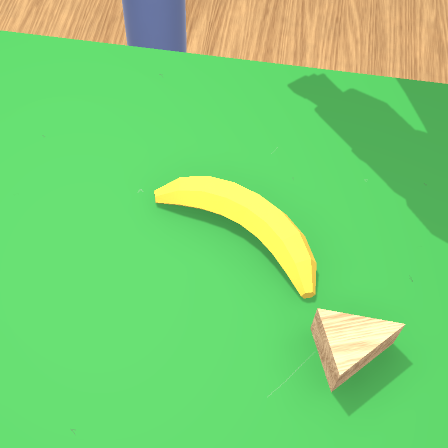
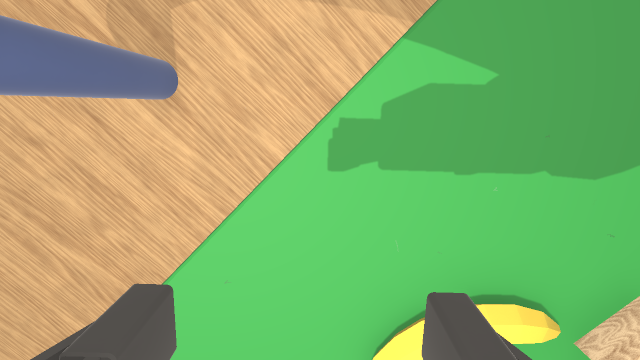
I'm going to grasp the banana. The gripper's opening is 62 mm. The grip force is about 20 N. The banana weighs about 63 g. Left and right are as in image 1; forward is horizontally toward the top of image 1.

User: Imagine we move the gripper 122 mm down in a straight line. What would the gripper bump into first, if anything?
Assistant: Nothing
